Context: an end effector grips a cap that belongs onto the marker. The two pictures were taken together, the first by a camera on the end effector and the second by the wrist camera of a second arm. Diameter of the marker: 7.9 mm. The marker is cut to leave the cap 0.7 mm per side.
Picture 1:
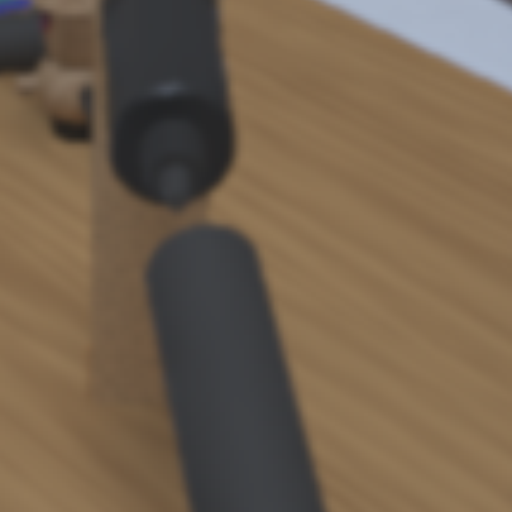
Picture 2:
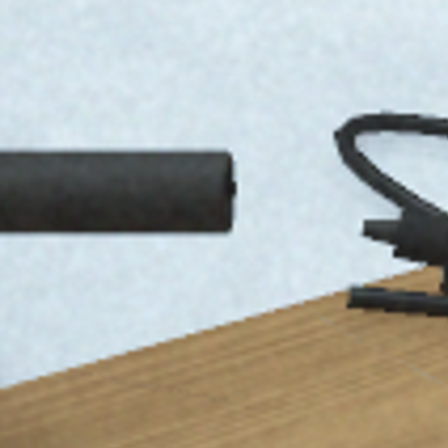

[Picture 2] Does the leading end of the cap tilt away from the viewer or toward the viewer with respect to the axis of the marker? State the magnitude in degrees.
0.0°
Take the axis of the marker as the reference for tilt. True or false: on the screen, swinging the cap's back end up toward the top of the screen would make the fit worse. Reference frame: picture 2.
False
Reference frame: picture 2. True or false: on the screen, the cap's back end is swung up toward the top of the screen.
False
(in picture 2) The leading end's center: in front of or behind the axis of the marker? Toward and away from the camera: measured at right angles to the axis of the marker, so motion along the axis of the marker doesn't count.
In front
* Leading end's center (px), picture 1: (201, 269)
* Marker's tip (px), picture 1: (177, 203)
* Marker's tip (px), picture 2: (362, 228)
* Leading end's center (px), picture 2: (230, 193)
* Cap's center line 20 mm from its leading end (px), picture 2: (93, 192)
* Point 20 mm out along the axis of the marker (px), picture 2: (230, 206)
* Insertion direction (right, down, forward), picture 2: [0.99, 0.17, 0.00]
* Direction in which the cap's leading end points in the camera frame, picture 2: [1.00, 0.00, 0.01]
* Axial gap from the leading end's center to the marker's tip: 19.9 mm
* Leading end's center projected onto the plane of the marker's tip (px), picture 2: (364, 215)
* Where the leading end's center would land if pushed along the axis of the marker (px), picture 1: (191, 176)
